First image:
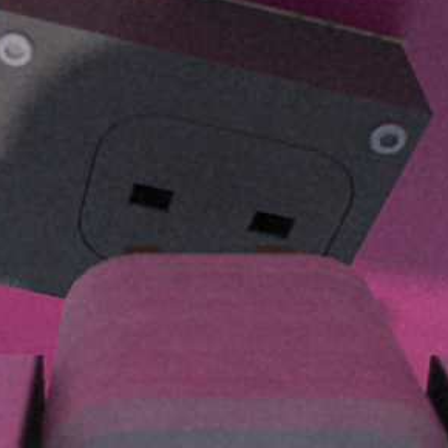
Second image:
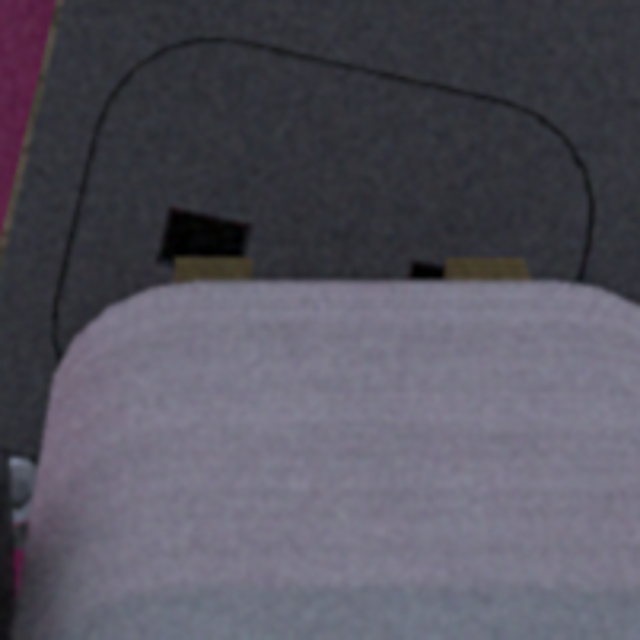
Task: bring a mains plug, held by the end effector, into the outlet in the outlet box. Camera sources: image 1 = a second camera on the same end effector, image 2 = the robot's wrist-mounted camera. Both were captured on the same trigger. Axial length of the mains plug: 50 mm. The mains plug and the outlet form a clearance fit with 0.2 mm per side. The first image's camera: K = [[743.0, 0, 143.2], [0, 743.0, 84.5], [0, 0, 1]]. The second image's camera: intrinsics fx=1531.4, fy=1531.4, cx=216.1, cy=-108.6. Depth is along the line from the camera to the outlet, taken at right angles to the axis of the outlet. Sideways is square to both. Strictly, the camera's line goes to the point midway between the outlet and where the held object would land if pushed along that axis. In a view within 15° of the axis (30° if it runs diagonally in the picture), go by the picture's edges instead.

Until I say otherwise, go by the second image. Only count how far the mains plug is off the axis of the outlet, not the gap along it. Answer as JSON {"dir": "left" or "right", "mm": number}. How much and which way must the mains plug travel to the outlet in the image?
{"dir": "left", "mm": 1.5}

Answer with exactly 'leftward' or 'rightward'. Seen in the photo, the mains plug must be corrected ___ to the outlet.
leftward

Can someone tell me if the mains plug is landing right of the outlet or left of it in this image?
It's landing right of it.

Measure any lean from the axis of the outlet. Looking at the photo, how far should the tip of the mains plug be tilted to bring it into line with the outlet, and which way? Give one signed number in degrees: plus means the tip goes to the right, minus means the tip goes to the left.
-10.1°

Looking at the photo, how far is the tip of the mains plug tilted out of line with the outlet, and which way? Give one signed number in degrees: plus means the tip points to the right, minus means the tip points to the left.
10.1°

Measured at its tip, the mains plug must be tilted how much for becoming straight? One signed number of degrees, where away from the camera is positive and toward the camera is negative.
+11.8°

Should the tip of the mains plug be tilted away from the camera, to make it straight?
Yes

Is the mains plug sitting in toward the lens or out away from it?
in

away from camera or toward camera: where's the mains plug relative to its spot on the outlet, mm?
toward camera, 1.5 mm

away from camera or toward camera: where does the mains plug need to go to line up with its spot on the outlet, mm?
away from camera, 1.5 mm

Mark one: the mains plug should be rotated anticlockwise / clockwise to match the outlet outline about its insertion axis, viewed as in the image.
clockwise

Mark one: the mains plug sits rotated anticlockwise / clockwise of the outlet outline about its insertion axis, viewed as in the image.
anticlockwise

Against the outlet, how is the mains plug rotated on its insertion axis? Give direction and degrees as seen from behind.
Anticlockwise 13.9°
